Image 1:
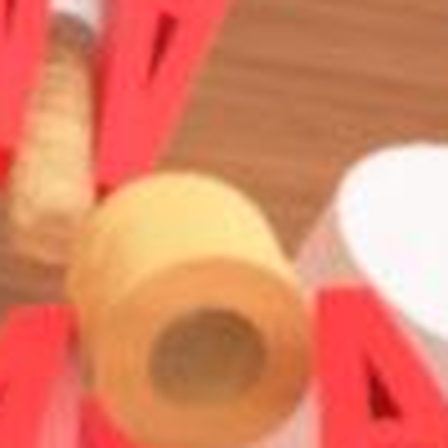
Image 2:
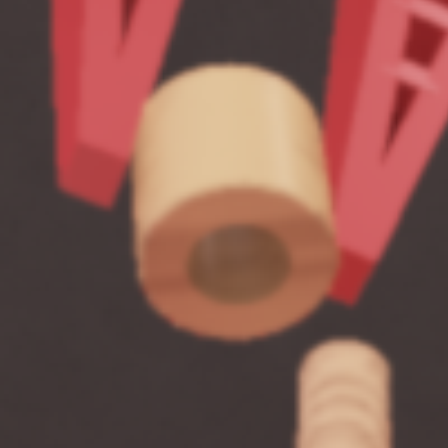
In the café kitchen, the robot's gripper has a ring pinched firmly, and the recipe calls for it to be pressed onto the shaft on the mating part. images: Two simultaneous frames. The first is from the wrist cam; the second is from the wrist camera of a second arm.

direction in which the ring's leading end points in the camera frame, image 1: [-0.19, -0.49, 0.85]
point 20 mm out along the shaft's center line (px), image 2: [346, 215]
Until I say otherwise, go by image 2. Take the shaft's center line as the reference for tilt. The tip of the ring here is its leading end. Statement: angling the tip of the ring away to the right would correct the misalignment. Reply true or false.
false
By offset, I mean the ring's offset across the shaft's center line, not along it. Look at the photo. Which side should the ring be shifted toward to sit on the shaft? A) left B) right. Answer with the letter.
B
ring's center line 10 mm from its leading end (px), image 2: [230, 187]
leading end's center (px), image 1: [170, 270]
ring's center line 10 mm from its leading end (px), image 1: [193, 326]
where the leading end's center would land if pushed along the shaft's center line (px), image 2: [234, 331]
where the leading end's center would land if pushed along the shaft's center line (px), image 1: [166, 226]
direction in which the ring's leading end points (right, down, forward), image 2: [0.11, 0.78, -0.62]
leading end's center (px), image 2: [239, 265]
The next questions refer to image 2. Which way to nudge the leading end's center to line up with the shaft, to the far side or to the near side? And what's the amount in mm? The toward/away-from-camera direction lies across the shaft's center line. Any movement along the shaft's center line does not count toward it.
far side, 3.1 mm
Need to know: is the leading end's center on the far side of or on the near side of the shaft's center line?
near side
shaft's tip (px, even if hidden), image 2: [344, 366]
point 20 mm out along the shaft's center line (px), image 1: [49, 354]
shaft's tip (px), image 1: [52, 238]
